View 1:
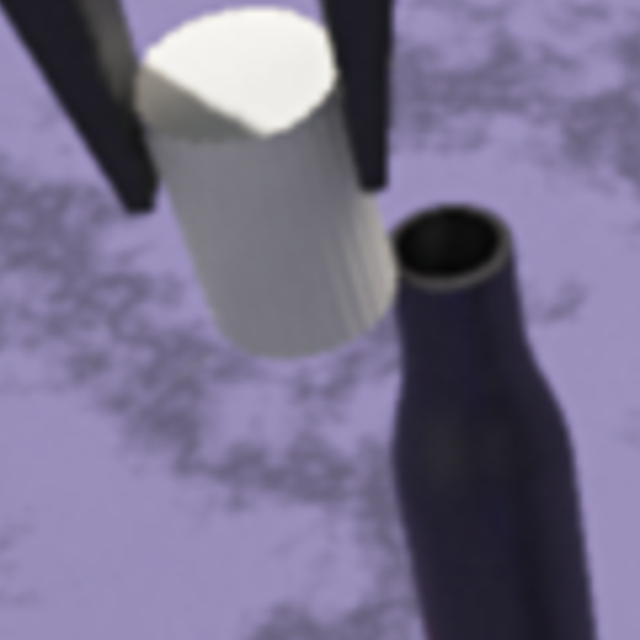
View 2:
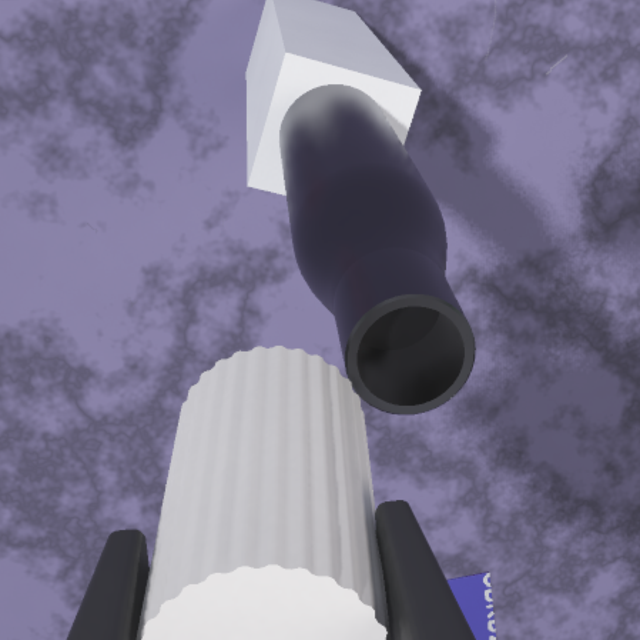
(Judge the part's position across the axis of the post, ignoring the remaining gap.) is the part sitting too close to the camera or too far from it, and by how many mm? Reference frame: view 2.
too far from the camera, 4.3 mm

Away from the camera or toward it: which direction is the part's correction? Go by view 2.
Toward the camera.

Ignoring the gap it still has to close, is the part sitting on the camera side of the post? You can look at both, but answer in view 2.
No

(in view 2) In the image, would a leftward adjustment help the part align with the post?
No

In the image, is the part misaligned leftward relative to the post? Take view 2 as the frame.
Yes

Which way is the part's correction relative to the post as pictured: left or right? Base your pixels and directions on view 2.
Right

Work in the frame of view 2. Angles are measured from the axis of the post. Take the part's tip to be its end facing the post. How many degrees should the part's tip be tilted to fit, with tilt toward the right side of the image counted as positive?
-3°

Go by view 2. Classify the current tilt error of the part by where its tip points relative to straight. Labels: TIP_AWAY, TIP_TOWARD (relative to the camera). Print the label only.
TIP_TOWARD

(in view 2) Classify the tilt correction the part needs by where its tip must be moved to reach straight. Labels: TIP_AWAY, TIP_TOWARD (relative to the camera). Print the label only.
TIP_AWAY
